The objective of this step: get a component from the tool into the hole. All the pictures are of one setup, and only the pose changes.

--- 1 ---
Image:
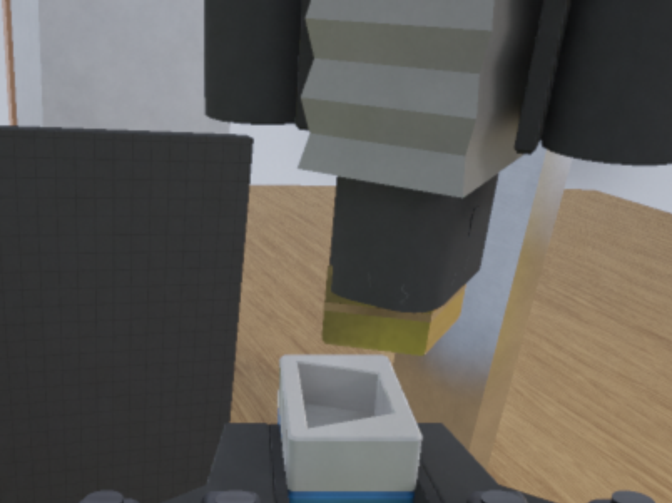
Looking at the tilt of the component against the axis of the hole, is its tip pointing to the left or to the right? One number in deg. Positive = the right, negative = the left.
-1.8
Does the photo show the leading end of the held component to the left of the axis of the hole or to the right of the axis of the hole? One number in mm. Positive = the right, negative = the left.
6.6
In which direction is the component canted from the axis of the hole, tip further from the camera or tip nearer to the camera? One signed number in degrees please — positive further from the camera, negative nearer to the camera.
3.6
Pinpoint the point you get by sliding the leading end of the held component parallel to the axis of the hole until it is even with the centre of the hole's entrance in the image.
x=390, y=410

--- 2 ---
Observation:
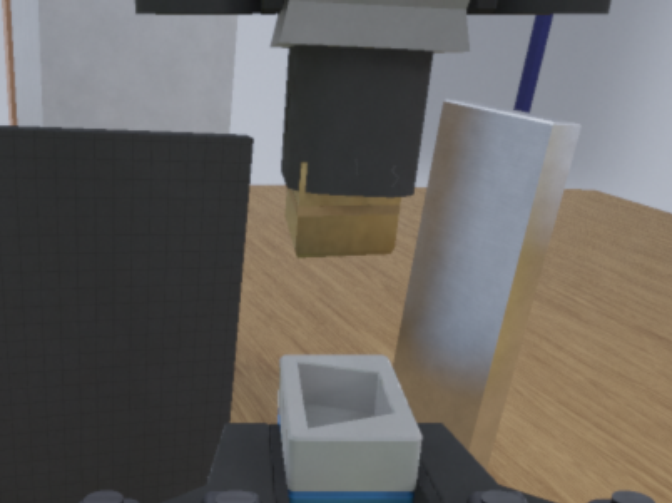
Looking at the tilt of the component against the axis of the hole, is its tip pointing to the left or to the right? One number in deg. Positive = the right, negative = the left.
-2.1
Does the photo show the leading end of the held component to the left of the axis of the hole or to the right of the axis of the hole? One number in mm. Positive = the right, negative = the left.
-2.2
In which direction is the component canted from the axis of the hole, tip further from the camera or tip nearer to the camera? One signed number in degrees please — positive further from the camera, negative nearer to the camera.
-3.0
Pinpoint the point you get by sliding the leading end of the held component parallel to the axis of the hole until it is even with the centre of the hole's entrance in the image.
x=326, y=407

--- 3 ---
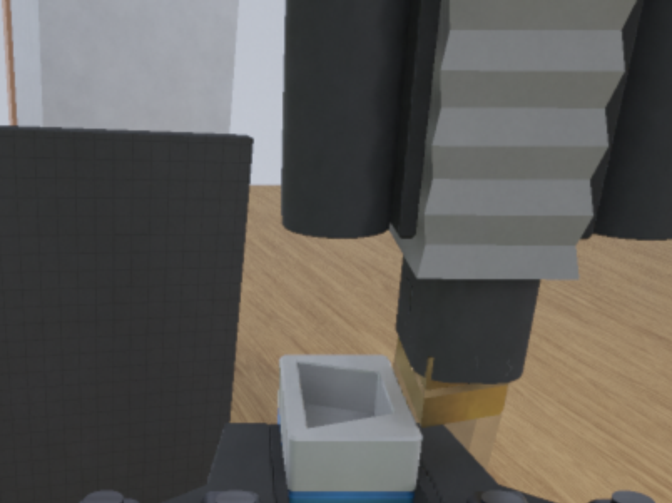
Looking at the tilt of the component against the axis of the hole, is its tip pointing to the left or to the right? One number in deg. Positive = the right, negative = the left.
0.0
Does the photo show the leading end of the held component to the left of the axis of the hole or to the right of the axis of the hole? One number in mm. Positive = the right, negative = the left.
14.4
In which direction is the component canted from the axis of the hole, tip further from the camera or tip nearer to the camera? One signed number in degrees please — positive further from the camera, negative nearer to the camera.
0.0
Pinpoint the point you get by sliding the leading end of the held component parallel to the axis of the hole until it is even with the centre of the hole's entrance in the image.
x=447, y=395

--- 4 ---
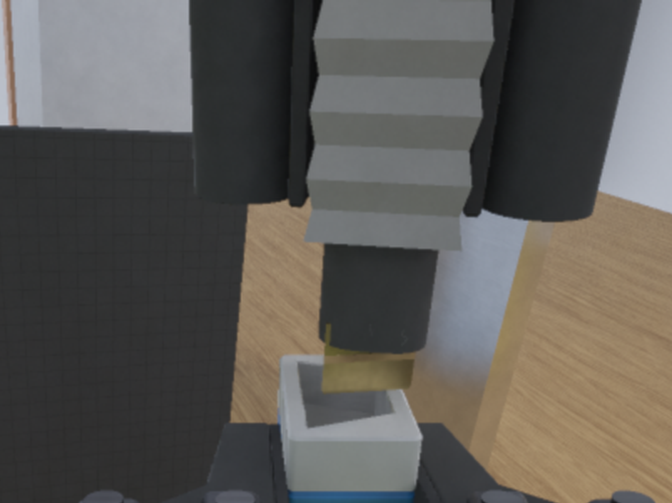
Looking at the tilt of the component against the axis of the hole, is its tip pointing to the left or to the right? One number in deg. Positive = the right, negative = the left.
-0.7
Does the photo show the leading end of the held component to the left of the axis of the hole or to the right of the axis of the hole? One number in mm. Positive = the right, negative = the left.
3.2
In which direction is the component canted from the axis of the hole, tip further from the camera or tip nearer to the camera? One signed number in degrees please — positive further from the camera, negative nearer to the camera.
-0.6
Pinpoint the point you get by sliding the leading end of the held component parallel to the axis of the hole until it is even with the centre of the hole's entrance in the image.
x=366, y=384

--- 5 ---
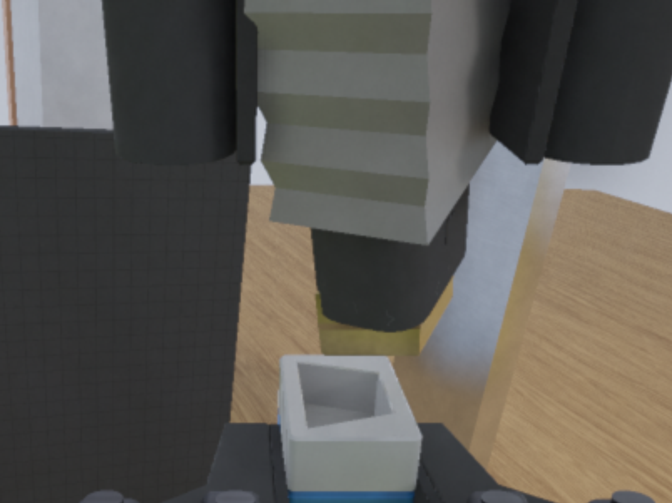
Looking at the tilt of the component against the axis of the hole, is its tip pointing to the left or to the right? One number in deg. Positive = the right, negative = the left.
5.9
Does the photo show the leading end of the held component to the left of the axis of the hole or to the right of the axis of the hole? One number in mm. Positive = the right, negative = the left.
6.0
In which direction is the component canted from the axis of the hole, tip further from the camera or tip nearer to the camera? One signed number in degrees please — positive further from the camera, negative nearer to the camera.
16.9
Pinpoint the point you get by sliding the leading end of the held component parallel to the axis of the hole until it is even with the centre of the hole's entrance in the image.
x=386, y=394

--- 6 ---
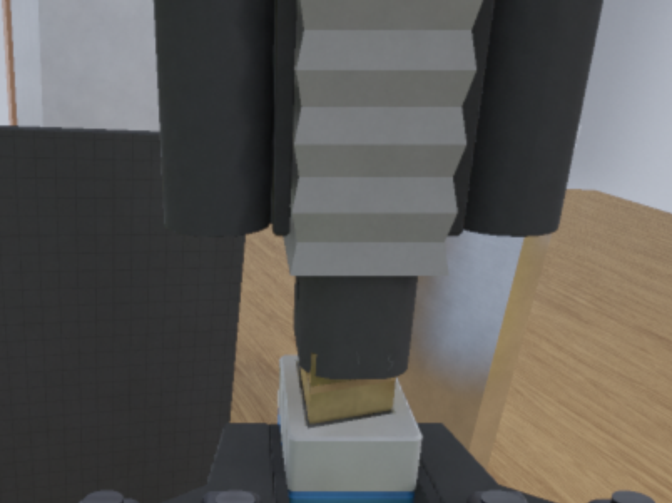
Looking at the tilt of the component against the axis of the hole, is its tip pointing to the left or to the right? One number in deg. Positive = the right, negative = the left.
0.0
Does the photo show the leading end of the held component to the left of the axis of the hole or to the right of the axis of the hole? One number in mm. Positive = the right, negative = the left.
0.0
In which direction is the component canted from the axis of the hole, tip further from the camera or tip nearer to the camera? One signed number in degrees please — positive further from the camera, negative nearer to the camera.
0.0
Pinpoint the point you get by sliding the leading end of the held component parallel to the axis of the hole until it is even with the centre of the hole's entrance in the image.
x=343, y=391

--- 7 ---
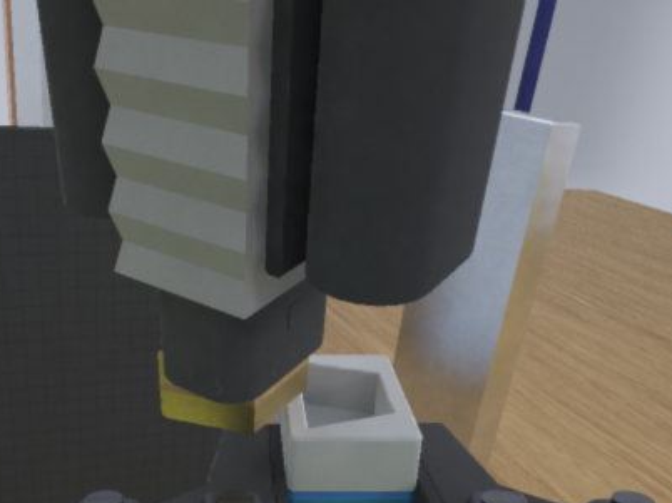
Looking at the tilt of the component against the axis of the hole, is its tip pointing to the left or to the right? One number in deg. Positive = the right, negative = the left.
-1.3
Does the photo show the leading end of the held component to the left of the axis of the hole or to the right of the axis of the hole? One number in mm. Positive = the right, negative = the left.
-13.5
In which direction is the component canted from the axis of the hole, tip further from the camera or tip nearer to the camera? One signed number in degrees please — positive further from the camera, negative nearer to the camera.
8.6
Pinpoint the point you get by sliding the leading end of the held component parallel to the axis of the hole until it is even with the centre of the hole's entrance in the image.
x=245, y=408

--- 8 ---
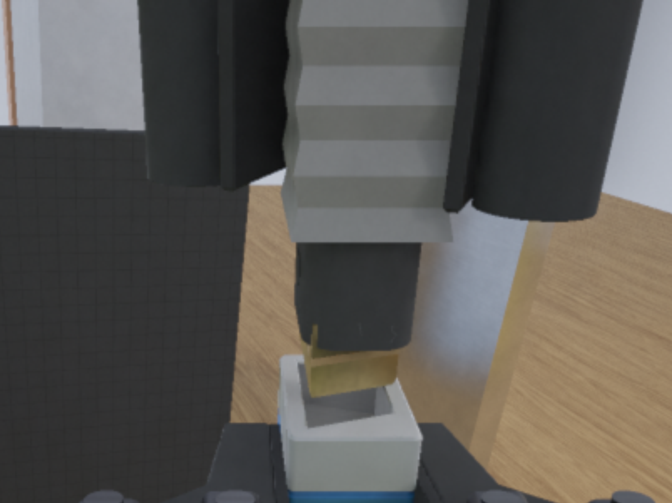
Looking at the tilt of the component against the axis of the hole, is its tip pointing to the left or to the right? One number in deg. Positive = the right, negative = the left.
0.0
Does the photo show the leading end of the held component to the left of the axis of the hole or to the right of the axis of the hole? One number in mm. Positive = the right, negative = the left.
0.0
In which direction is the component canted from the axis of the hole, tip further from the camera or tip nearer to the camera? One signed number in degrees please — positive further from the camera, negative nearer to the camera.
0.0
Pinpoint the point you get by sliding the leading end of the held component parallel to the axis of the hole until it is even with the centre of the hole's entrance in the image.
x=343, y=391
